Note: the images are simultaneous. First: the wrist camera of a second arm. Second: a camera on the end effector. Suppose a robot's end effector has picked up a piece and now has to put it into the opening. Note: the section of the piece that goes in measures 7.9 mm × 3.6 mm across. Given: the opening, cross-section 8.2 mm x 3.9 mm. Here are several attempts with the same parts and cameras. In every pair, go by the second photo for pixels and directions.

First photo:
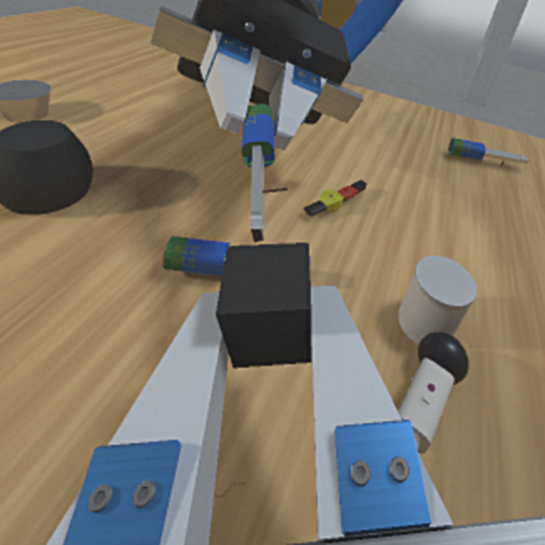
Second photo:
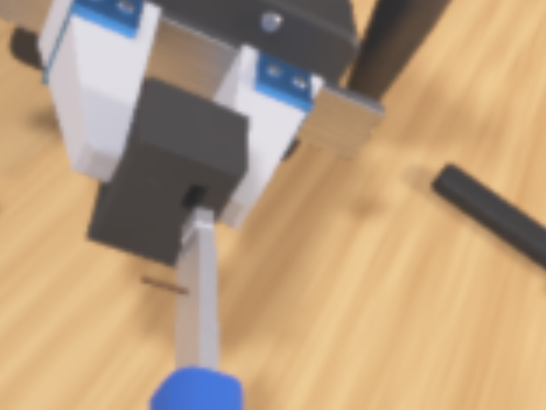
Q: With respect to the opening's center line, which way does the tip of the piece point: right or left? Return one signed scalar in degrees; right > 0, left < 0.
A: -4
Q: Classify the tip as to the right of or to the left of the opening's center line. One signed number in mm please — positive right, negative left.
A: +1.1

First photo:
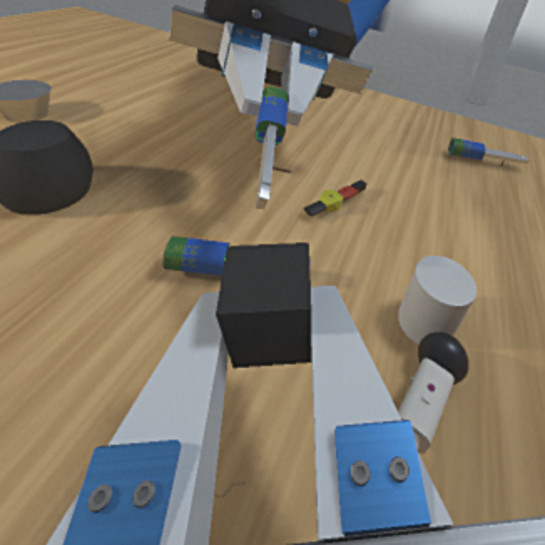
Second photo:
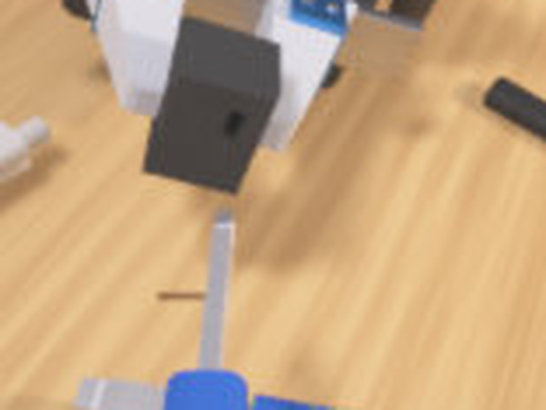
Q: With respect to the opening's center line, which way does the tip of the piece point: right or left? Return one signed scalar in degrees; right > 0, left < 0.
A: +1
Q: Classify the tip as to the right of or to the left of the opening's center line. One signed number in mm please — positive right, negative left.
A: -0.1

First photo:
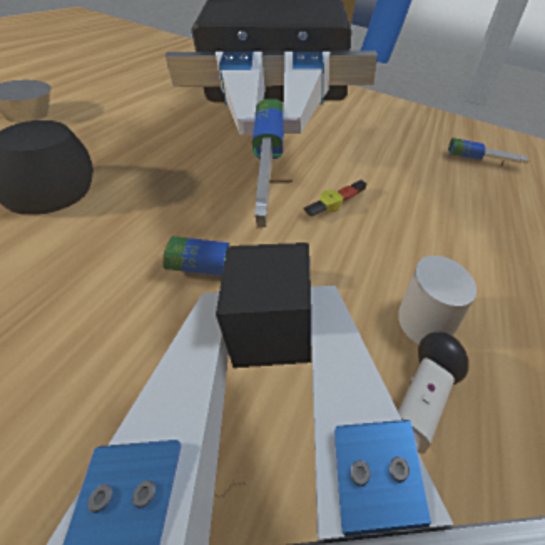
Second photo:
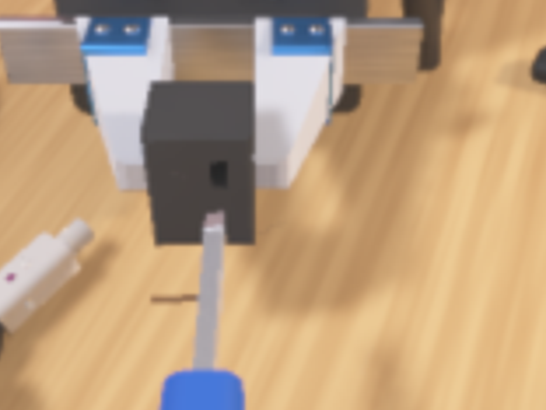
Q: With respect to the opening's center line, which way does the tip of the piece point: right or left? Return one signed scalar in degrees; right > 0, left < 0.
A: 0
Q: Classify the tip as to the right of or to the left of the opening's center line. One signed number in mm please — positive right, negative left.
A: 0.0
